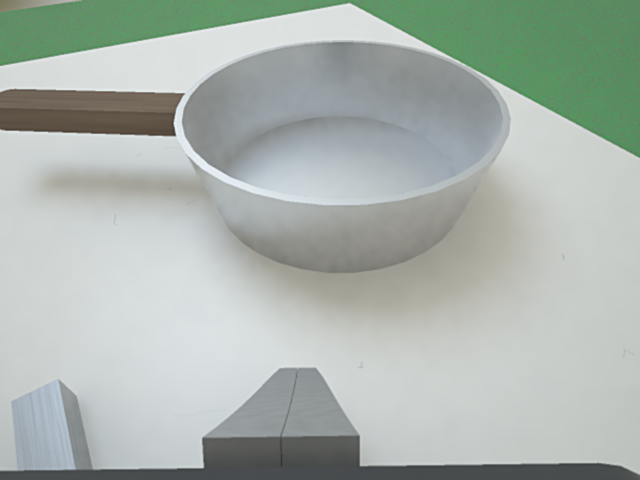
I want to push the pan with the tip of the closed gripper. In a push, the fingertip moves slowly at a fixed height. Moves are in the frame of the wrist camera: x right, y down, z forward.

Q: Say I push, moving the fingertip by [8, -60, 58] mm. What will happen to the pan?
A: It slides along with almost no turn.

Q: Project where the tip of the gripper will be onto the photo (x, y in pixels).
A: [321, 222]

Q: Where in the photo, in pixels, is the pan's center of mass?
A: [327, 154]
